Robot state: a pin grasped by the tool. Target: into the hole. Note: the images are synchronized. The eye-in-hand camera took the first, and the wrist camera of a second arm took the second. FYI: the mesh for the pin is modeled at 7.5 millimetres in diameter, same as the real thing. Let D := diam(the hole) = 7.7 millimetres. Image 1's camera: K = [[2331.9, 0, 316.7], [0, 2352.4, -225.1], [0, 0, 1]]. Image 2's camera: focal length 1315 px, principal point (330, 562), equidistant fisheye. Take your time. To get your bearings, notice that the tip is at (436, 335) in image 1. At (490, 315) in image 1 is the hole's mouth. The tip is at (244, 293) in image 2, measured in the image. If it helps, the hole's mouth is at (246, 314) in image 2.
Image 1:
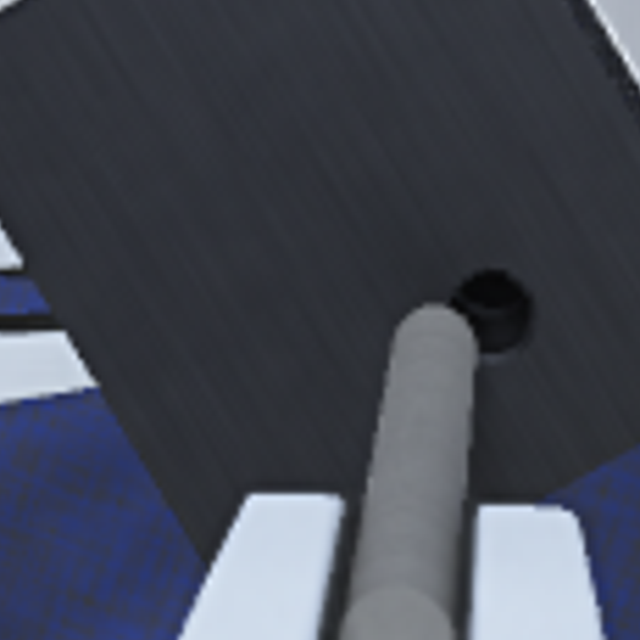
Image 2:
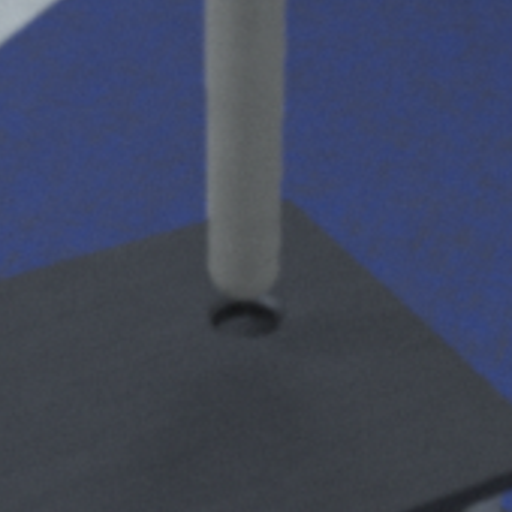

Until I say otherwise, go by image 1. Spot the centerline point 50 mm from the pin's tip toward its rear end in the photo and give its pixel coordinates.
(407, 561)

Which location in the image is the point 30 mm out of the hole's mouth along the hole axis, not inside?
(483, 429)

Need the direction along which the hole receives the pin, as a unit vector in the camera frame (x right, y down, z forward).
[0.09, -0.08, 0.99]

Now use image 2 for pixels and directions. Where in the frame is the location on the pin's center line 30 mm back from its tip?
(245, 39)

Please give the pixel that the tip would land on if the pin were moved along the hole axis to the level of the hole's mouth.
(244, 339)

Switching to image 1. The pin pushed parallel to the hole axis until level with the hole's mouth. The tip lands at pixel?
(438, 314)

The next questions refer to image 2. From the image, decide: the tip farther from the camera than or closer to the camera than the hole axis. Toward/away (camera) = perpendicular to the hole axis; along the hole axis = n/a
Closer

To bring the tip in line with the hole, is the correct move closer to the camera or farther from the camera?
Farther

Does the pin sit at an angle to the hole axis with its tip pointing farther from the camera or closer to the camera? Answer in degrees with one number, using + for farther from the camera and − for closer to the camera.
0

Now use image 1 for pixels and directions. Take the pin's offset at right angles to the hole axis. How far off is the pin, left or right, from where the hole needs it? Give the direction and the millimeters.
4.8 mm left

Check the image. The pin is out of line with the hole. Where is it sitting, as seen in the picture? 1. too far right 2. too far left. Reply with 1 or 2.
2
